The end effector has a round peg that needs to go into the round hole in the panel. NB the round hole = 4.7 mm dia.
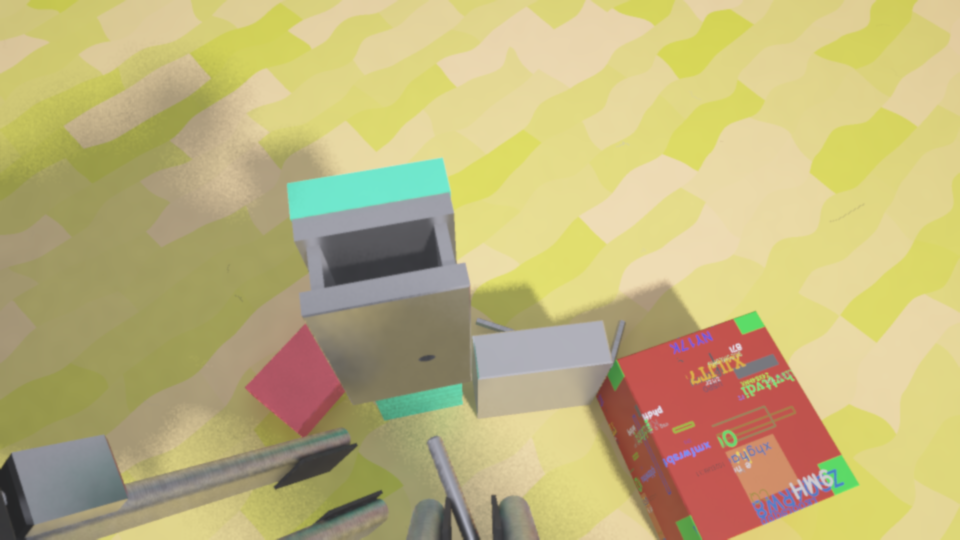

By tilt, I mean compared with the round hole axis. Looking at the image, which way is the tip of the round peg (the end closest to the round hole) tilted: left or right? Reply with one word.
left
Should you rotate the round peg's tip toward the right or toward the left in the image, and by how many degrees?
Toward the right, 11°
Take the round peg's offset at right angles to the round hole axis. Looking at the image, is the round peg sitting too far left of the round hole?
Yes
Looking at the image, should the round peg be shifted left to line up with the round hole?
No
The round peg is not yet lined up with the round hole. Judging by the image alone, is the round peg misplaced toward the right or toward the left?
Toward the left
